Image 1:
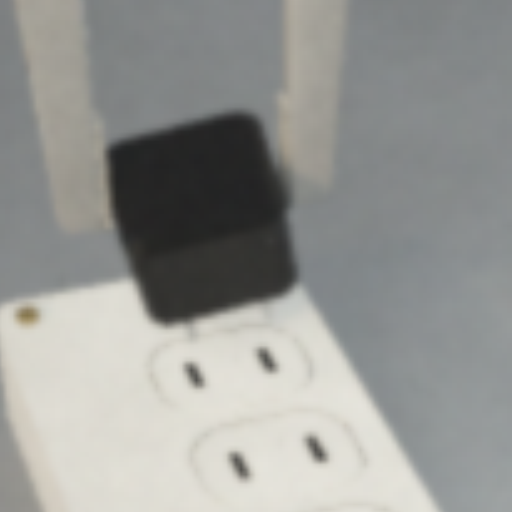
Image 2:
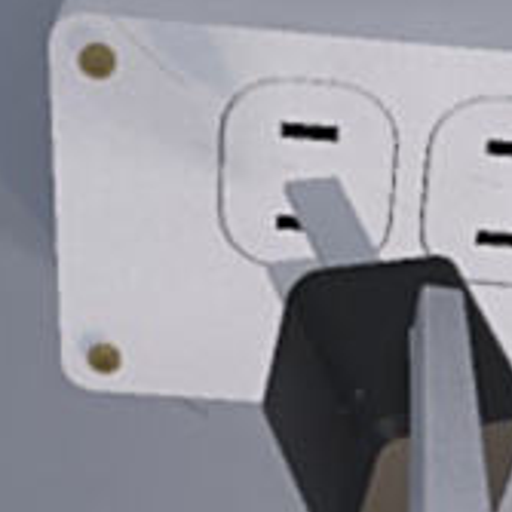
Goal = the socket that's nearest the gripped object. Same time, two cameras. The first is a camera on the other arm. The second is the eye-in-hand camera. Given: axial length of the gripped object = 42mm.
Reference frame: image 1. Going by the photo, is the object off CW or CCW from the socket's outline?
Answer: It's off 6° CW.

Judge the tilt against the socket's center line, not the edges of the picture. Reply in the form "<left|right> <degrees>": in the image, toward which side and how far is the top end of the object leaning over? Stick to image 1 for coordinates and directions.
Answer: left 6

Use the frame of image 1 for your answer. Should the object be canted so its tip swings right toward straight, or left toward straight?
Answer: Left

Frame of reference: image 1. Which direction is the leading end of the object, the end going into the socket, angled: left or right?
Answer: right

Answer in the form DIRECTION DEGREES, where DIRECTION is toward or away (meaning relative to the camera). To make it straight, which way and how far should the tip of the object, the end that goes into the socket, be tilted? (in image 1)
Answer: toward 26
